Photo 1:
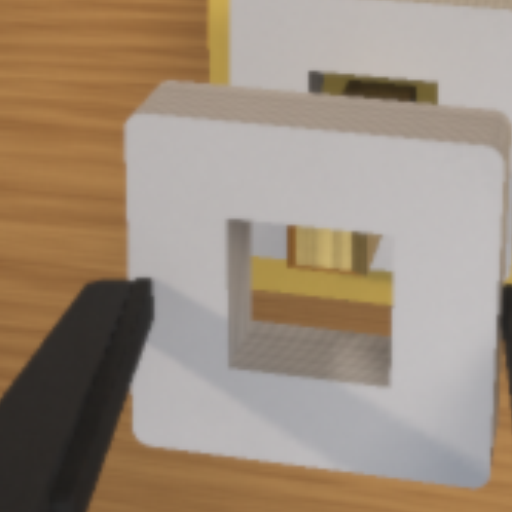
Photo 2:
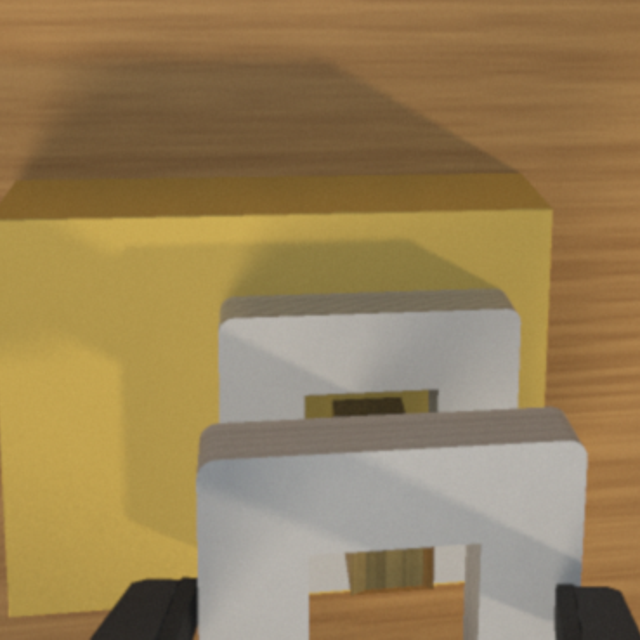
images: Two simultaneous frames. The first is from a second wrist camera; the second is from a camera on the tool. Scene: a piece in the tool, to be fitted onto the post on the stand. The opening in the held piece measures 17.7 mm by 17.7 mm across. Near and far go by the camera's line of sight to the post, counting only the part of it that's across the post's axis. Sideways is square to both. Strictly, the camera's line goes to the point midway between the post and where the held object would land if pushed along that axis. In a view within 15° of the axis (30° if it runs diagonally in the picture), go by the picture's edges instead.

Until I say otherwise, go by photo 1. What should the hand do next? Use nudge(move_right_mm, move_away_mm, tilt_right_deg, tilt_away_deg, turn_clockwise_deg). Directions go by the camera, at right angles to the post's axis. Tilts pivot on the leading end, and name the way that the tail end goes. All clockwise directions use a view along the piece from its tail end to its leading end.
nudge(-1.3, 0.7, 0, 0, 0)
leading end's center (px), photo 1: [328, 258]
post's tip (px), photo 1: [323, 241]
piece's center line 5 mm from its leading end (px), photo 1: [318, 283]
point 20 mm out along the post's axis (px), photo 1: [276, 346]
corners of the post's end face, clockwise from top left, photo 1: [296, 213], [351, 219], [351, 270], [296, 264]
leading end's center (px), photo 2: [385, 580]
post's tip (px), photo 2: [394, 561]
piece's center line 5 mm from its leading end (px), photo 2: [390, 606]
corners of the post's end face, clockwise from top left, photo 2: [366, 537], [423, 533], [422, 585], [365, 589]
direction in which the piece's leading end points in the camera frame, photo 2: [-0.19, -0.21, 0.96]
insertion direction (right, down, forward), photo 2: [-0.19, -0.21, 0.96]
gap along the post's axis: 4 mm
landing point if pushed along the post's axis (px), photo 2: [382, 563]
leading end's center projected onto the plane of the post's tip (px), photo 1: [335, 242]
